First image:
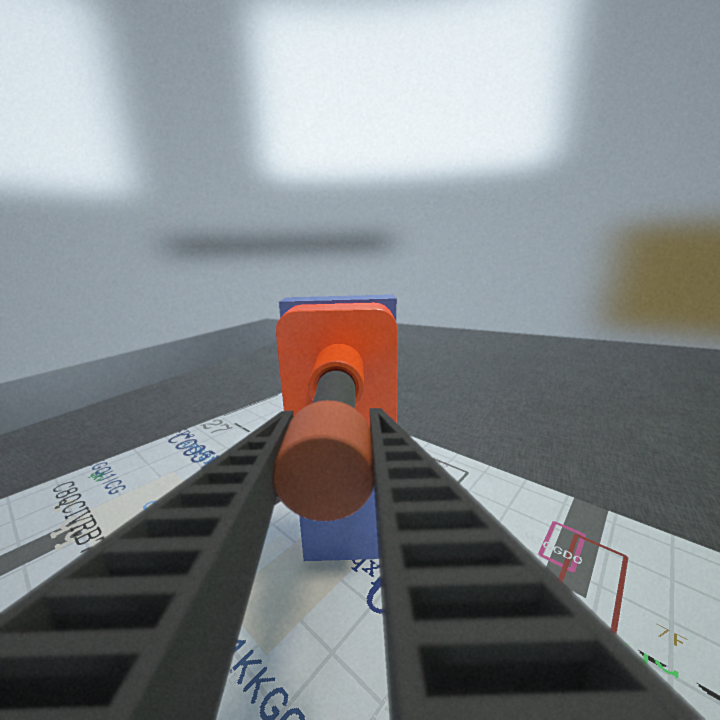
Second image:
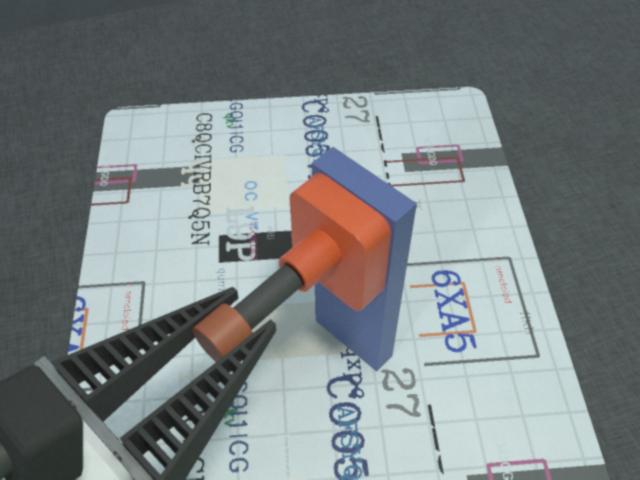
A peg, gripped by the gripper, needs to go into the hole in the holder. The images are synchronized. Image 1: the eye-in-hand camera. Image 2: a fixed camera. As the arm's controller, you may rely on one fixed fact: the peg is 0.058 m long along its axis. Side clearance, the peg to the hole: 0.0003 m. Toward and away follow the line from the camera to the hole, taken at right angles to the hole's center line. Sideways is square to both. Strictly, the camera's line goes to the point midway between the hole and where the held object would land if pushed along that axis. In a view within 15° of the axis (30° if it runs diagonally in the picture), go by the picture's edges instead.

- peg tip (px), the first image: (336, 388)
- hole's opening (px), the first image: (336, 387)
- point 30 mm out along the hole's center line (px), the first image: (331, 422)
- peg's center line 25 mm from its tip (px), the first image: (332, 417)
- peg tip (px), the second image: (291, 276)
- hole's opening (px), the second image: (292, 275)
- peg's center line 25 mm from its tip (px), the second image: (257, 306)
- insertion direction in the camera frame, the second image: [0.69, -0.58, 0.43]
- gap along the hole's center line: 1.1 mm
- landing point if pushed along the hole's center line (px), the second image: (292, 275)
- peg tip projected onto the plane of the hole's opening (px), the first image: (336, 387)

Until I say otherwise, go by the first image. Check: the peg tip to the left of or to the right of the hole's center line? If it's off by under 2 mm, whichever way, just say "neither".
neither

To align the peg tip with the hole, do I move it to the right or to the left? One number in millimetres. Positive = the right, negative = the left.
0.0
